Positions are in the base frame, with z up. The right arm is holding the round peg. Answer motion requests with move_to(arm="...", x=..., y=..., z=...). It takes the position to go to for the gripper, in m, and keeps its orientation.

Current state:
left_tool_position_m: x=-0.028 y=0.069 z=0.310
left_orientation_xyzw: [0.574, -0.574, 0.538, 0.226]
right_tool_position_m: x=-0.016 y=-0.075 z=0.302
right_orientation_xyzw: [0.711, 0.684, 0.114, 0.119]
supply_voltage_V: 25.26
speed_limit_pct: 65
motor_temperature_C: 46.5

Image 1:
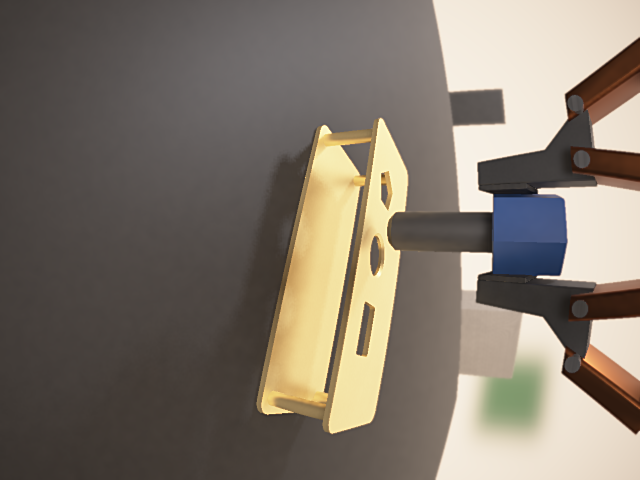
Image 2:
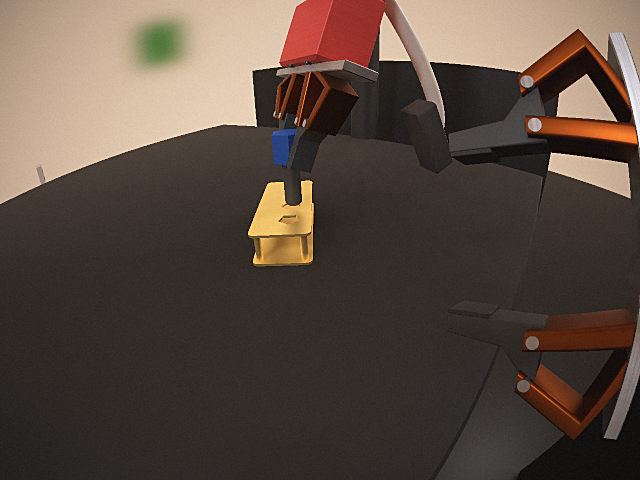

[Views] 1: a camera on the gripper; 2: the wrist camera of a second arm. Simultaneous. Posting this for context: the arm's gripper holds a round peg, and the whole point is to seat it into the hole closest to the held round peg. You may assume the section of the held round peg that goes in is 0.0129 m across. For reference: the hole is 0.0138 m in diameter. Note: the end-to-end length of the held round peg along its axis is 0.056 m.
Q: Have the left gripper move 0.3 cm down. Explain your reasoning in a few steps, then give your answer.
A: Now at x=-0.028 y=0.069 z=0.310
Move by x=0.000 y=0.000 z=-0.003
x: -0.028 + 0.000 = -0.028
y: 0.069 + 0.000 = 0.069
z: 0.310 - 0.003 = 0.307
Final answer: move_to(arm="left", x=-0.028, y=0.069, z=0.307)
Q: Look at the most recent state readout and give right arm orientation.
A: [0.711, 0.684, 0.114, 0.119]
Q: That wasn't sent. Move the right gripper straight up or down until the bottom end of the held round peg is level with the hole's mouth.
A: move_to(arm="right", x=-0.016, y=-0.075, z=0.297)
